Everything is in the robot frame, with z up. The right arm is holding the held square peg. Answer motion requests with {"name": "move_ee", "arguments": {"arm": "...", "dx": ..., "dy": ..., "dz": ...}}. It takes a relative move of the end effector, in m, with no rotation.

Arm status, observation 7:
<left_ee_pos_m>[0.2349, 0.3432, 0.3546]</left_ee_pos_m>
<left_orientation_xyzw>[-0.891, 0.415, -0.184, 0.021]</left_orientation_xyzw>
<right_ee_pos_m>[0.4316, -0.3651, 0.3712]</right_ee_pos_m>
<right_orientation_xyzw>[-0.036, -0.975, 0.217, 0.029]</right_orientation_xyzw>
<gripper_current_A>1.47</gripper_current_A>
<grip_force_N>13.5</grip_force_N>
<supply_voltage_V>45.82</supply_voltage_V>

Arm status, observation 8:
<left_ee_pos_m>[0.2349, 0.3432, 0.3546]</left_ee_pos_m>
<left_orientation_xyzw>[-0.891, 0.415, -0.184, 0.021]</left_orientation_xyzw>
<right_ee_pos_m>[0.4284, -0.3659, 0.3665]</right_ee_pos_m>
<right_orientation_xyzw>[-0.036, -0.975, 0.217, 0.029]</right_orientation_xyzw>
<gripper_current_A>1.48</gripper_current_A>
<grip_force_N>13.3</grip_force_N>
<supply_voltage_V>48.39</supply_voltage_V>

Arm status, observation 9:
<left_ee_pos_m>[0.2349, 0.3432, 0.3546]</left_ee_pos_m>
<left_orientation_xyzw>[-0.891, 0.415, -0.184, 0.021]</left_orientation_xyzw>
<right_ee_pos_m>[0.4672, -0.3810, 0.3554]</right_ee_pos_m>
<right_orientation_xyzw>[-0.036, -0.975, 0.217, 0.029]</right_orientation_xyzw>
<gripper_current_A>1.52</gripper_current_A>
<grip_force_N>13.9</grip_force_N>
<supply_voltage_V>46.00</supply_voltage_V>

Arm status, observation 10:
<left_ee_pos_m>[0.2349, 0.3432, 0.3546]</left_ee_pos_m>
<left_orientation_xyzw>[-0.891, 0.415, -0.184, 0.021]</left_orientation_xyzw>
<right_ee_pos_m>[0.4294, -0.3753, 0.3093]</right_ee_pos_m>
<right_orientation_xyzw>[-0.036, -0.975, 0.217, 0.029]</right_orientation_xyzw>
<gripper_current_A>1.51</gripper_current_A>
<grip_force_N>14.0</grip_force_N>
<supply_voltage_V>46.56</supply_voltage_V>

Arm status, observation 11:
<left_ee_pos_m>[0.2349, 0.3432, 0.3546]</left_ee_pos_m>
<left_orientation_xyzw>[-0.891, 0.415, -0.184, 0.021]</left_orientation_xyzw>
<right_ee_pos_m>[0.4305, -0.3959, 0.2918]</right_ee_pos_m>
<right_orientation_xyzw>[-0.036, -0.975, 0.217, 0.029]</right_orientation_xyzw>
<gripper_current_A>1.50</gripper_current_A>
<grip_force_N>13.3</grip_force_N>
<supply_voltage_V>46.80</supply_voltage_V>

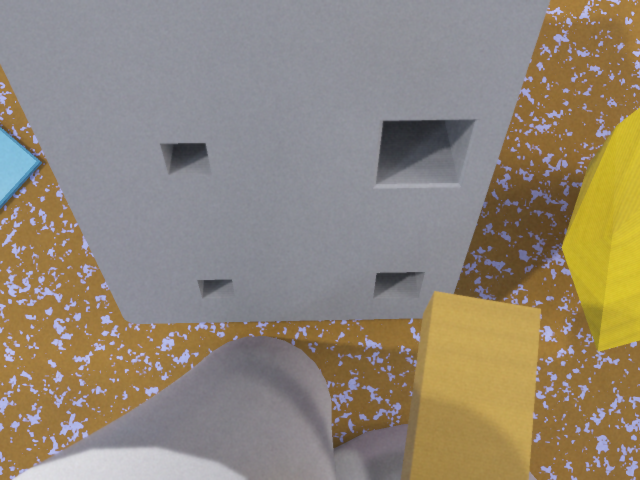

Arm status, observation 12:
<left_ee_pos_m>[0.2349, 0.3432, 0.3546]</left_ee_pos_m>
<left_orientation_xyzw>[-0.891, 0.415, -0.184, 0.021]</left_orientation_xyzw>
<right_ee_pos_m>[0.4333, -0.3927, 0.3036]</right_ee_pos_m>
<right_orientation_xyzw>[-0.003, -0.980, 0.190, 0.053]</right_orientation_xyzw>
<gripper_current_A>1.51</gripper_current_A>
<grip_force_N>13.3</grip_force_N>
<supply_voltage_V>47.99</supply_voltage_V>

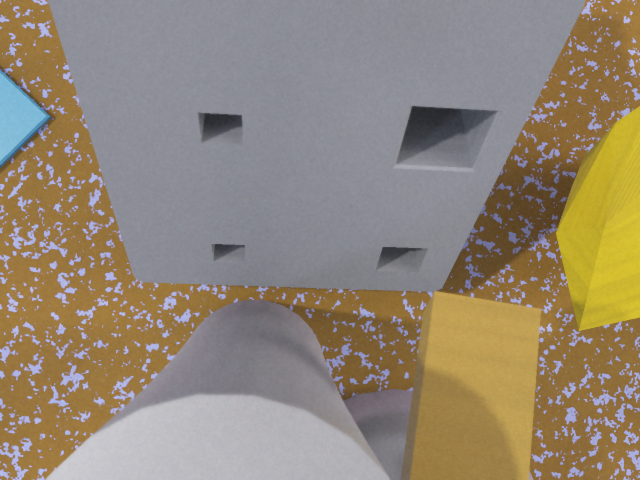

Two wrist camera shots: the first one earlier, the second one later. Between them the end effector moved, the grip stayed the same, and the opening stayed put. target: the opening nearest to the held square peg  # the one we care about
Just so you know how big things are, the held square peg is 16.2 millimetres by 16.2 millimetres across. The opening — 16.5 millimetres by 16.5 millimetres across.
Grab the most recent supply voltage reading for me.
47.99 V

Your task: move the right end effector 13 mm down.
{"name": "move_ee", "arguments": {"arm": "right", "dx": 0.0000, "dy": 0.0000, "dz": -0.0130}}
